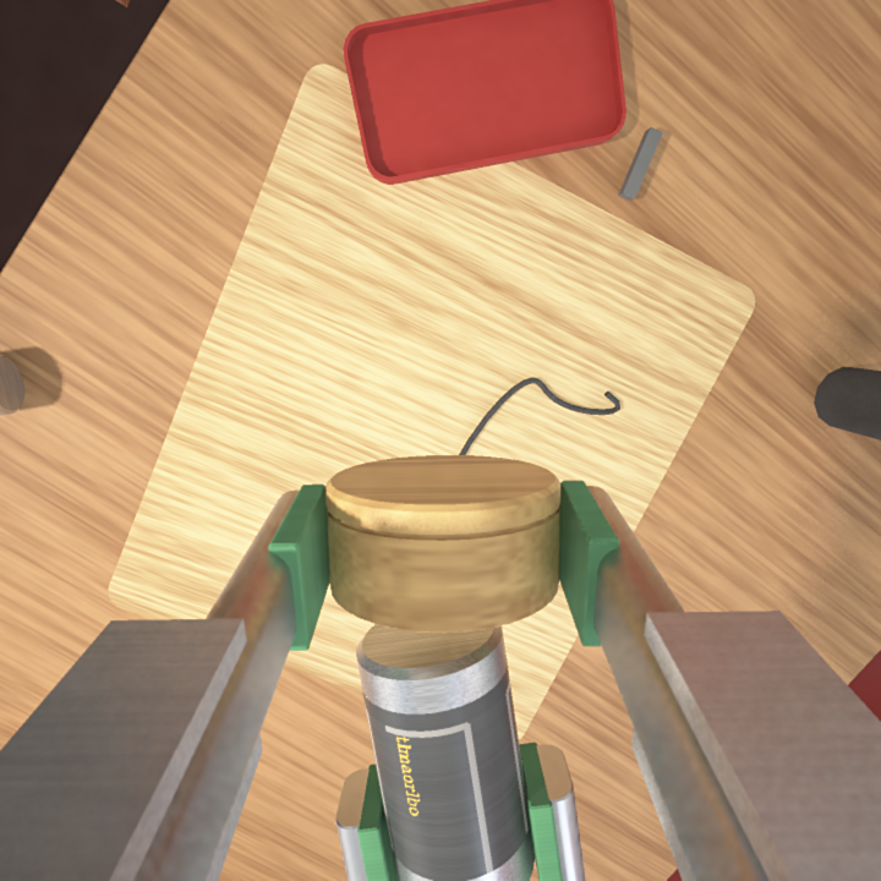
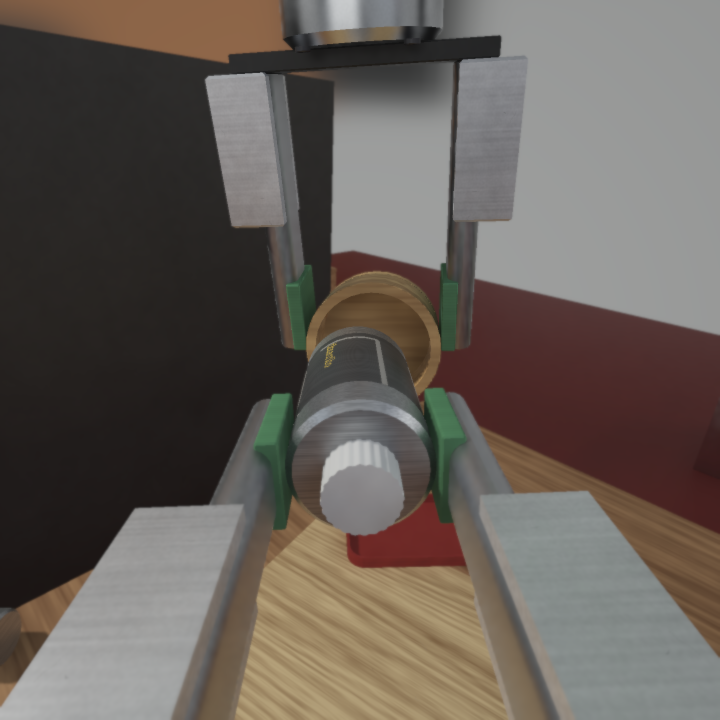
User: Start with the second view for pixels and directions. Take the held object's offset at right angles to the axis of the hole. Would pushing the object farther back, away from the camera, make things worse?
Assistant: Yes
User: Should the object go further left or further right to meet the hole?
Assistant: right
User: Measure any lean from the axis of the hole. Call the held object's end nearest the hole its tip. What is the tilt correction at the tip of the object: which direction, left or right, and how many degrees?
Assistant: Right, 7°
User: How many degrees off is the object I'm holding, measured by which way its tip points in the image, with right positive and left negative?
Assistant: -7°
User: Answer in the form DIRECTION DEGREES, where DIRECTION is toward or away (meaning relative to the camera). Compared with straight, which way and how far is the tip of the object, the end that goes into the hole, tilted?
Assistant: away 3
